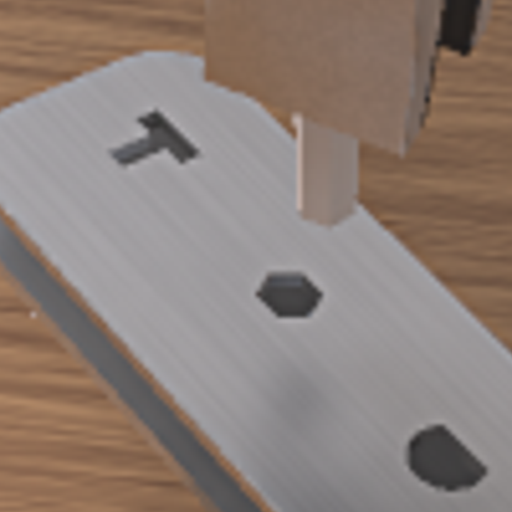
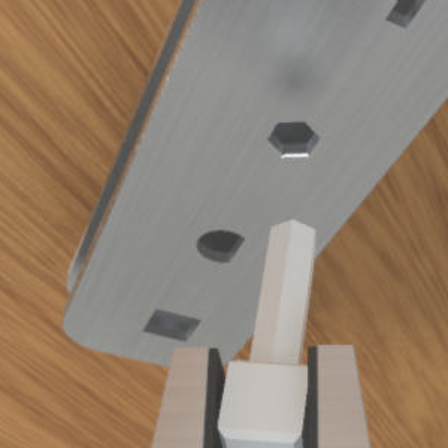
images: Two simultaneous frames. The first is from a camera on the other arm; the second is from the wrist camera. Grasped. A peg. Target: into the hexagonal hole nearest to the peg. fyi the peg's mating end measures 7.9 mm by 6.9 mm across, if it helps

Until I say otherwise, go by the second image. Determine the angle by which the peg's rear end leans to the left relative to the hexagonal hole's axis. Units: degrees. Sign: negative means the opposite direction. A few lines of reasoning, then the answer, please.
Leading end at [293, 237]
30 mm back along its center line: [270, 400]
If it were straight, that would be at [291, 408]
The difference has a component of 21.7 px to the left
At about 7.07 px/mm, that's 21.7 / 7.07 = 3.1 mm
Its rear end leans asin(3.1 / 30) = 6° that way, so its leading end points to the right
Answer: +6
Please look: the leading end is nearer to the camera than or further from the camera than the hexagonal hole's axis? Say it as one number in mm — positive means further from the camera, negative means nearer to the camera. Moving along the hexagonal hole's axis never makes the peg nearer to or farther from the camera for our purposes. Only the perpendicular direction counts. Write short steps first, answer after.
The second image: leading end at [293, 237], hexagonal hole at [293, 139]
The first image: leading end at [326, 203], hexagonal hole at [290, 293]
Let g be the gap along the axis, d the offset away from the second image's camera, and s the offset to the right in the second image
s ≈ 0.3 mm
In the second image it looks 14.4 mm out along the axis: 0.73 g + 0.69 d = 14.4
In the first image it looks 11.3 mm out along the axis: 0.69 g - 0.28 d + 0.67 s = 11.3
Solving: g = 17.2 mm, d = 2.7 mm
Answer: +2.7
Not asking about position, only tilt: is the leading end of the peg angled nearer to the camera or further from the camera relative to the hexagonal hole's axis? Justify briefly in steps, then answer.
If it were straight, the peg would be seen about 52° from end-on
It's seen about 49° from end-on
Its rear end leans 52 - 49 = 3° nearer to the camera, so its leading end points further from the camera
Answer: Further
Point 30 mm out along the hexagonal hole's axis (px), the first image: [315, 115]
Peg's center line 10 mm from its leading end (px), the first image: [326, 145]
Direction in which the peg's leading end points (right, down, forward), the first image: [0.04, 0.58, 0.81]
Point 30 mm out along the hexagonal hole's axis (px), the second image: [291, 295]
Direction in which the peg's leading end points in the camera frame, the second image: [0.10, -0.88, 0.47]
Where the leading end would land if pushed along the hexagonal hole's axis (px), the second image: [294, 152]
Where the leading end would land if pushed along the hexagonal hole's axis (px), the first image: [311, 301]
